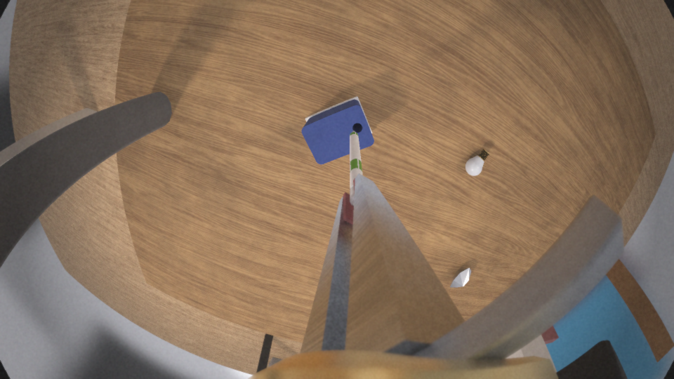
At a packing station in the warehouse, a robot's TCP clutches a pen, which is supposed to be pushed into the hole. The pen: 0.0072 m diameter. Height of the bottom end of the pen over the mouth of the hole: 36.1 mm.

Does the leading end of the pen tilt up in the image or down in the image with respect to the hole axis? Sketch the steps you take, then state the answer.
Leading end at [353, 130]
50 mm back along its center line: [354, 152]
If it were straight, that would be at [356, 149]
The difference has a component of 2.9 px down in the image
At about 1.36 px/mm, that's 2.9 / 1.36 = 2.1 mm
Its tail end leans asin(2.1 / 50) = 2° that way, so its leading end points up in the image
Final answer: up

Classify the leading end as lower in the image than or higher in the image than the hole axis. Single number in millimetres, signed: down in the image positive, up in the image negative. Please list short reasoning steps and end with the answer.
Leading end at [353, 130], hole at [357, 127]
Gap along the axis ≈ 36.1 mm
Pushed straight in, it lands at [352, 121]
Its miss has a component of 6.4 px up in the image
Scale that way ≈ 0.93 px/mm
Offset = 6.4 / 0.93 = 6.9 mm
Final answer: -6.9
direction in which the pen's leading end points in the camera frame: [0.04, -0.53, 0.85]
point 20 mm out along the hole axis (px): [358, 133]
